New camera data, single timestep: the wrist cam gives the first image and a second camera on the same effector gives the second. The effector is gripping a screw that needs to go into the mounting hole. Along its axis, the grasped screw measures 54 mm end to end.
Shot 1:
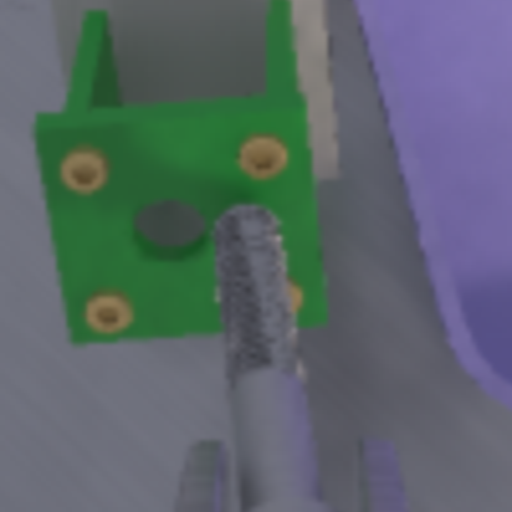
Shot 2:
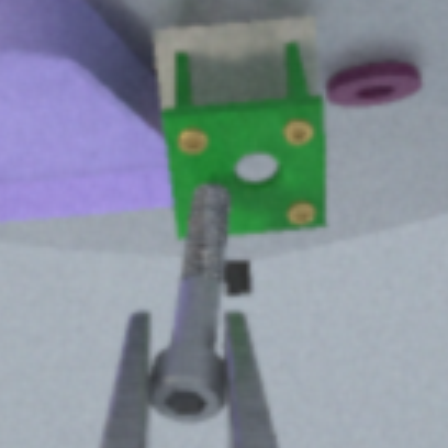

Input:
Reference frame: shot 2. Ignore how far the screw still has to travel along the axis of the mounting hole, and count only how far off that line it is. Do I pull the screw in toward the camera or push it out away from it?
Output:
Pull it in toward the camera, 2.5 mm.

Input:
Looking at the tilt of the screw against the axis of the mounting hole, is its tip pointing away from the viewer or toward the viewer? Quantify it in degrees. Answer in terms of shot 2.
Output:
0°

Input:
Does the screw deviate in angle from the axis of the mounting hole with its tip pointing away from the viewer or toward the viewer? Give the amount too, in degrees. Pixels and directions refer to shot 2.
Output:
0°

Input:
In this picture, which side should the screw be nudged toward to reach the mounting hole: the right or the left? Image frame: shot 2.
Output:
It should be nudged toward the right.
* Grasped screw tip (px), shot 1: [245, 230]
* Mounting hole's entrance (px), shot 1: [169, 234]
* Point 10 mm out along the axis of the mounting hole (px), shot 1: [163, 291]
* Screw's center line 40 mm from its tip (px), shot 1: [281, 498]
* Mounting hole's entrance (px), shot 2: [257, 173]
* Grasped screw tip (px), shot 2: [211, 197]
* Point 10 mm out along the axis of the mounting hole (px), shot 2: [260, 203]
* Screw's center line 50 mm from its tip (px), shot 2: [187, 386]
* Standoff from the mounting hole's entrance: 3.5 mm
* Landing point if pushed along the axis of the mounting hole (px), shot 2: [211, 186]
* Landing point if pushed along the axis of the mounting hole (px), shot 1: [246, 211]
